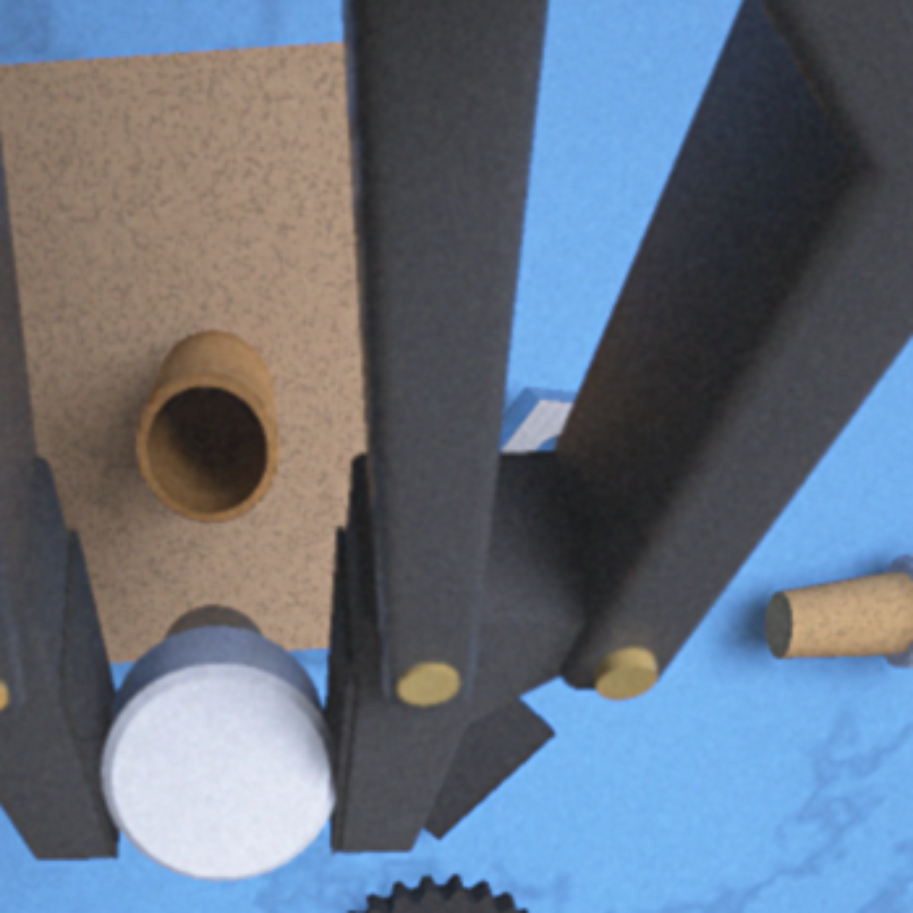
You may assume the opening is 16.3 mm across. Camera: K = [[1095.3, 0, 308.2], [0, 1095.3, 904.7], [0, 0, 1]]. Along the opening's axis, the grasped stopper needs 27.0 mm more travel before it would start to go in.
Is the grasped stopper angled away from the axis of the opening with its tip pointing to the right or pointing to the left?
left
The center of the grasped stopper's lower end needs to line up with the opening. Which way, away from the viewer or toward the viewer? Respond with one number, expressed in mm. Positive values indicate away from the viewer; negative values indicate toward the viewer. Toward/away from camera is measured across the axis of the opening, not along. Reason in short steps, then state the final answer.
Tip at [214, 659], opening at [207, 451]
Gap along the axis ≈ 27.0 mm
Pushed straight in, it lands at [219, 586]
Its miss has a component of 131.9 px away from the viewer
Scale that way ≈ 7.34 px/mm
Offset = 131.9 / 7.34 = 18.0 mm
So: -18.0
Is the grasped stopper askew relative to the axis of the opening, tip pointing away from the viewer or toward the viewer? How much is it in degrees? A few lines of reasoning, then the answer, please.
If it were straight, the grasped stopper would be seen about 22° from end-on
It's seen about 18° from end-on
Its back end leans 22 - 18 = 4° toward the viewer, so its tip points away from the viewer
So: 4° away
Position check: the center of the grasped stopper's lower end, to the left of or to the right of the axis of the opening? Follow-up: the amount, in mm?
3.3 mm right
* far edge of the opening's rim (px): [202, 513]
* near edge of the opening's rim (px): [213, 385]
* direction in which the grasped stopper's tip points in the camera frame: [-0.09, -0.50, 0.86]
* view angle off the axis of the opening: 13°
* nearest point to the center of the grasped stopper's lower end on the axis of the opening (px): [200, 506]
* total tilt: 5°
